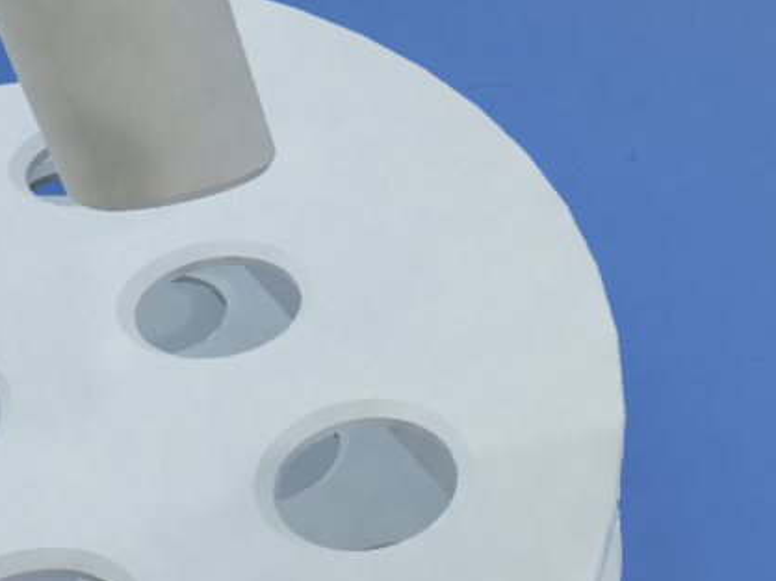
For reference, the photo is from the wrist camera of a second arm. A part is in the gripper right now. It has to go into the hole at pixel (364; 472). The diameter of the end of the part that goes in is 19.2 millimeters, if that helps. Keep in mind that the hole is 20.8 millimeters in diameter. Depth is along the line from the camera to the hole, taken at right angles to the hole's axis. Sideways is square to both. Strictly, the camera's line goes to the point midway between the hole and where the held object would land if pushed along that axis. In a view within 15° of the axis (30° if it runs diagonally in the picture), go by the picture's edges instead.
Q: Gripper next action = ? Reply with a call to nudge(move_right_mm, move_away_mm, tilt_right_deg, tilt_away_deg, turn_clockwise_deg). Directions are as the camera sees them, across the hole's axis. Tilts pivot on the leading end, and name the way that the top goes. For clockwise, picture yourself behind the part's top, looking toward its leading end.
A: nudge(9.7, -12.7, 2, -20, 0)
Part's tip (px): [178, 181]
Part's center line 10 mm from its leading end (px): [138, 72]
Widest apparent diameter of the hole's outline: 188 px
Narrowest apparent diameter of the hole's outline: 132 px
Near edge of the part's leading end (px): [179, 203]
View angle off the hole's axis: 43°
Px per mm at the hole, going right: 9.0
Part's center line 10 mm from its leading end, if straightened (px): [145, 84]
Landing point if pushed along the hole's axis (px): [258, 418]
